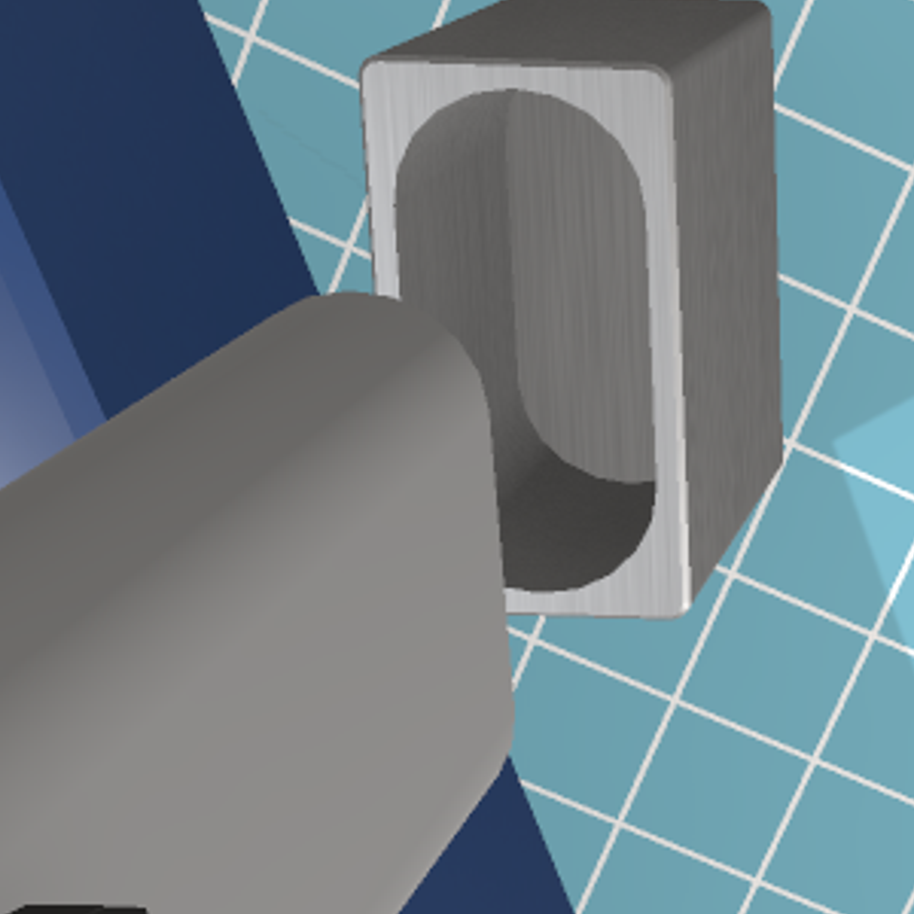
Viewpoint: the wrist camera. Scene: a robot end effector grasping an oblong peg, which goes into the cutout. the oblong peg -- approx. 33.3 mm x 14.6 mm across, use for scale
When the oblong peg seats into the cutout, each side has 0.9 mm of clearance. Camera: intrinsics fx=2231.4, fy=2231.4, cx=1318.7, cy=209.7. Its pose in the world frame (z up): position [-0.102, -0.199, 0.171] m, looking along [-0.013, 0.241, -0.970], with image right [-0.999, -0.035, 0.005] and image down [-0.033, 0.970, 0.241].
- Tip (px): [377, 563]
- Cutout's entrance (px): [527, 348]
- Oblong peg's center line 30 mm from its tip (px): [111, 822]
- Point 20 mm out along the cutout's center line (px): [410, 452]
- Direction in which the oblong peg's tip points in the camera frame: [0.00, -0.24, 0.97]
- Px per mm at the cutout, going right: 15.0
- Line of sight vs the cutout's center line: 26°
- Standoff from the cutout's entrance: 1.98 cm
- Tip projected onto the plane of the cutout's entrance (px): [496, 447]
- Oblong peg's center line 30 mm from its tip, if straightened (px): [111, 822]
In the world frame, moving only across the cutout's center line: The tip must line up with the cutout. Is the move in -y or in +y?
-y
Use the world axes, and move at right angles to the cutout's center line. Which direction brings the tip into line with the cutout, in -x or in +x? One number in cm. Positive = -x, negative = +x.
+0.24
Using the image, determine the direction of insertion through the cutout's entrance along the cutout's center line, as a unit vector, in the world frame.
[0.00, 0.00, -1.00]
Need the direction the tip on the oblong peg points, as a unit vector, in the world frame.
[0.00, 0.00, -1.00]
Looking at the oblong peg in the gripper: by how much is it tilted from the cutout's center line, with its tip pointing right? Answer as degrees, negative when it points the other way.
0
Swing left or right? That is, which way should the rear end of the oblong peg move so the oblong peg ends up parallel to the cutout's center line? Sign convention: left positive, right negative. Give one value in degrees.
0
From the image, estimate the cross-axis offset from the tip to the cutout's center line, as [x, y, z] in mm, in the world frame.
[-2.4, -7.1, 0.0]
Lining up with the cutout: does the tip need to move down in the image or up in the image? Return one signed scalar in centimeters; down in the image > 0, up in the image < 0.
-0.70
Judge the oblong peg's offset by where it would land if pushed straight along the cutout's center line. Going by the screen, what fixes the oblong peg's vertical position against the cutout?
Bring it higher
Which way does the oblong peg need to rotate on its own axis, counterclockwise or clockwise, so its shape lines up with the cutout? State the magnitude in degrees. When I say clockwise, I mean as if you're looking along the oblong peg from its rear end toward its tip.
Clockwise, 2°
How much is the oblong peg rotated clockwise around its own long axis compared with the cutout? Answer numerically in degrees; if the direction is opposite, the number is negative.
-2
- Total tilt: 0°
